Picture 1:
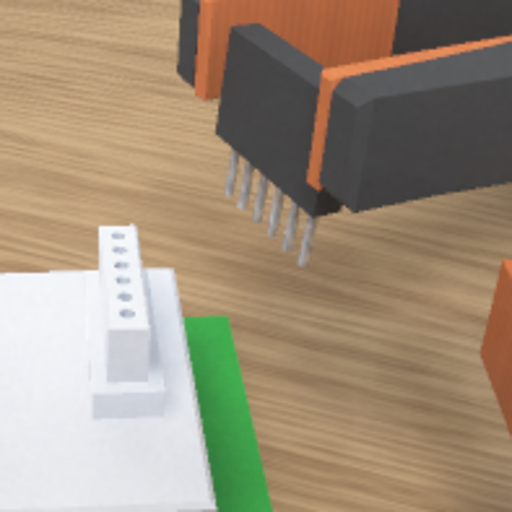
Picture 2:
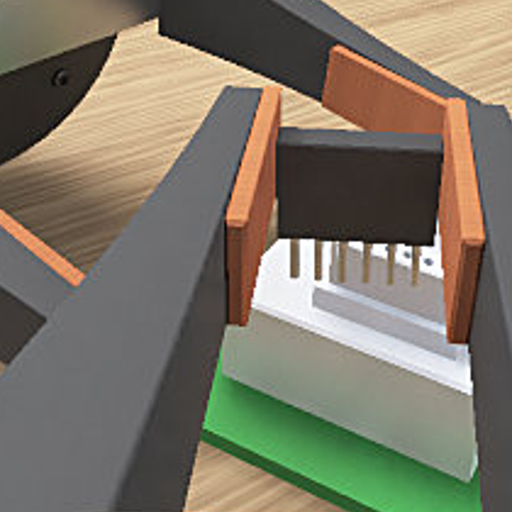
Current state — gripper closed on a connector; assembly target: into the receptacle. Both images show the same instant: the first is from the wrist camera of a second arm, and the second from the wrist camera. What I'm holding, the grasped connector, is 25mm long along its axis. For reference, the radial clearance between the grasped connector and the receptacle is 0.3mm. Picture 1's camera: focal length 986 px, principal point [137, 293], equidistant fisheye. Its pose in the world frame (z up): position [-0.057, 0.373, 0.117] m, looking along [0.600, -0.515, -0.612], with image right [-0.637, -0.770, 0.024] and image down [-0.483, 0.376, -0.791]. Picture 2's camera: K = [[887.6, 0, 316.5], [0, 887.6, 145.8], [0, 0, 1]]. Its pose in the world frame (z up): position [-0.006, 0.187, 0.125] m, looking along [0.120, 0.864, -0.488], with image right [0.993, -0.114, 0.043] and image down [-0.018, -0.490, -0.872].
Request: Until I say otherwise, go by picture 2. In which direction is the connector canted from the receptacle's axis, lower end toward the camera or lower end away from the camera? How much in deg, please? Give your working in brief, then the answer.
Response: Lower end at [354, 280]
20 mm back along its center line: [358, 167]
If it were straight, that would be at [363, 162]
The difference has a component of 4.5 px toward the camera
At about 3.73 px/mm, that's 4.5 / 3.73 = 1.2 mm
Its upper end leans asin(1.2 / 20) = 3° that way, so its lower end points away from the camera
Answer: 3° away

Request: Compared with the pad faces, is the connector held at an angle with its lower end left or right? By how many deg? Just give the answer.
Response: 2° right

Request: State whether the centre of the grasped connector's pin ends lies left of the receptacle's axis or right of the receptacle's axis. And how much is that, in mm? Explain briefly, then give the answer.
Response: Lower end at [354, 280], receptacle at [399, 251]
Gap along the axis ≈ 6.5 mm
Pushed straight in, it lands at [351, 314]
Its miss has a component of 42.0 px left
Scale that way ≈ 6.32 px/mm
Offset = 42.0 / 6.32 = 6.6 mm
Answer: 6.6 mm left

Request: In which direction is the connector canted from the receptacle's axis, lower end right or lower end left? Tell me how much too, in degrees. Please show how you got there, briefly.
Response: Lower end at [354, 280]
20 mm back along its center line: [358, 167]
If it were straight, that would be at [363, 162]
The difference has a component of 4.1 px left
At about 7.39 px/mm, that's 4.1 / 7.39 = 0.6 mm
Its upper end leans asin(0.6 / 20) = 2° that way, so its lower end points right
Answer: 2° right

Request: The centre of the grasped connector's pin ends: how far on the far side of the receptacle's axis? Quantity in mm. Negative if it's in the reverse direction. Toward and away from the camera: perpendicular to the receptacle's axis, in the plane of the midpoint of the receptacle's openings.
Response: -17.5

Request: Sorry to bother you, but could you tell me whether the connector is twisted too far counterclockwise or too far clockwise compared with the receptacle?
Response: Counterclockwise

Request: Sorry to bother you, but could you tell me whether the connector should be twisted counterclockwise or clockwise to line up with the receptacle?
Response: Clockwise
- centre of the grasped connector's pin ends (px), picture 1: [264, 227]
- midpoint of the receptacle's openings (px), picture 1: [122, 271]
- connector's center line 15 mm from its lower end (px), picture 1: [283, 127]
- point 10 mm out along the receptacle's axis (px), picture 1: [124, 208]
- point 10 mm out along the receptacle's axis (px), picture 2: [405, 200]
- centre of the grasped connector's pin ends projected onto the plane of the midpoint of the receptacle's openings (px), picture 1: [259, 266]

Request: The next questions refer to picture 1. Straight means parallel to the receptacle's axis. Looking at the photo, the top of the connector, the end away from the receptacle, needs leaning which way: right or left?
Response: left

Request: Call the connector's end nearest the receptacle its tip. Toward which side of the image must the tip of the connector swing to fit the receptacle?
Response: Right
